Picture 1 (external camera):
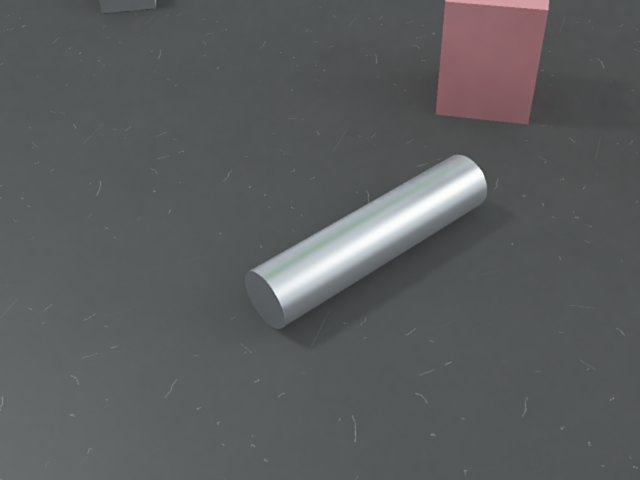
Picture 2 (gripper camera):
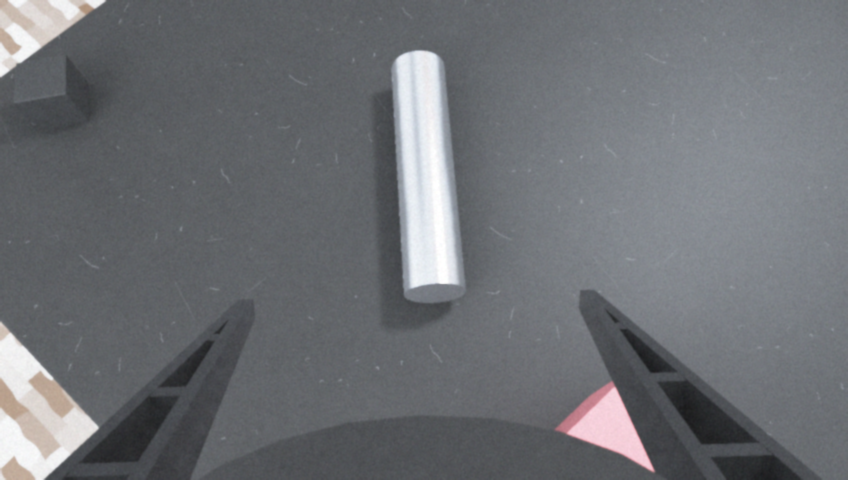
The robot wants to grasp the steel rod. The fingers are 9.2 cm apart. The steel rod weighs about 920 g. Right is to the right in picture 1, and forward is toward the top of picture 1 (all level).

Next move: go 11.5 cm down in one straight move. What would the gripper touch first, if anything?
The box
